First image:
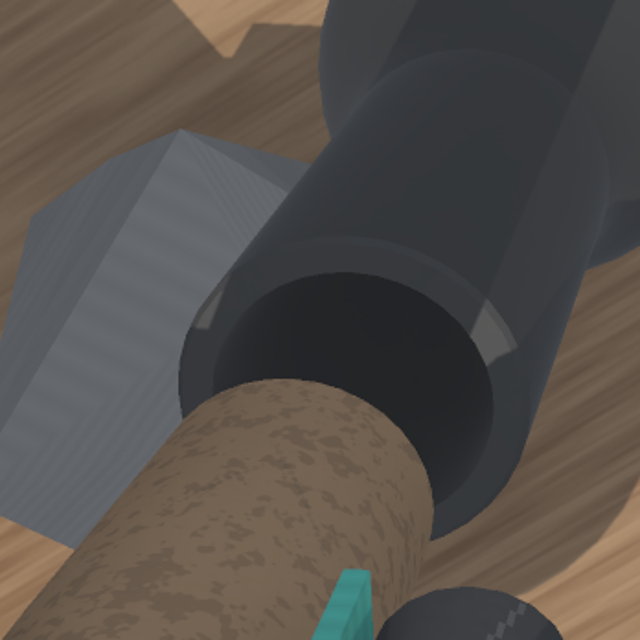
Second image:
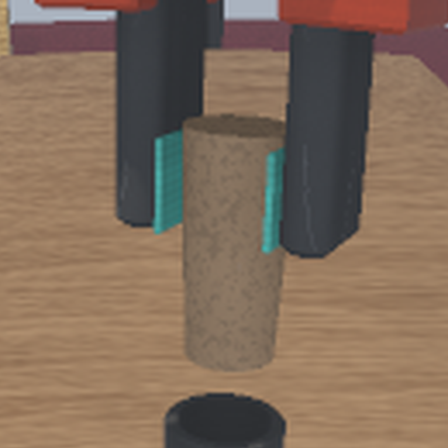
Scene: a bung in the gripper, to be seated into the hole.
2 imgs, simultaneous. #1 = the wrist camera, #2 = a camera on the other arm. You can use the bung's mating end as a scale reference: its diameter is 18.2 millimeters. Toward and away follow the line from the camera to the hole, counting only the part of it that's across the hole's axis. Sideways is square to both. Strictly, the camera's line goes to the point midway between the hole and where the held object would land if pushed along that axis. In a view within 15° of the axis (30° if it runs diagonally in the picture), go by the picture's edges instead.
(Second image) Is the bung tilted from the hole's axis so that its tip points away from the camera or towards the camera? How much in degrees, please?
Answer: 0 deg
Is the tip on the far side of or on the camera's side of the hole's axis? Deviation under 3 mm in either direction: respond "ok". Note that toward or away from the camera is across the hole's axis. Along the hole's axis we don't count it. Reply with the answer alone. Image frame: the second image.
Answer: ok
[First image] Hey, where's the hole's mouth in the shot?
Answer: (353, 401)
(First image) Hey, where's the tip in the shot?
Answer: (295, 503)
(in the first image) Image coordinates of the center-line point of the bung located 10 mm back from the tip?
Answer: (245, 594)
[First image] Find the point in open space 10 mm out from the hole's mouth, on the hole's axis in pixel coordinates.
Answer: (314, 473)
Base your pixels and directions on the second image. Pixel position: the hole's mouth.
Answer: (225, 419)
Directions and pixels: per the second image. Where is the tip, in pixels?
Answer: (229, 352)
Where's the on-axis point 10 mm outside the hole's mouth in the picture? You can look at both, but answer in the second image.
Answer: (227, 371)
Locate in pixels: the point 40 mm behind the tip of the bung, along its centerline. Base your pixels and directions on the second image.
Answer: (239, 139)
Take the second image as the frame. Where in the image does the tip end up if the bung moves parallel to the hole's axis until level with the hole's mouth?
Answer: (225, 419)
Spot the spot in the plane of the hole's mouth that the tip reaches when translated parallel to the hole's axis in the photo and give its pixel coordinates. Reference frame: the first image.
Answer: (352, 399)
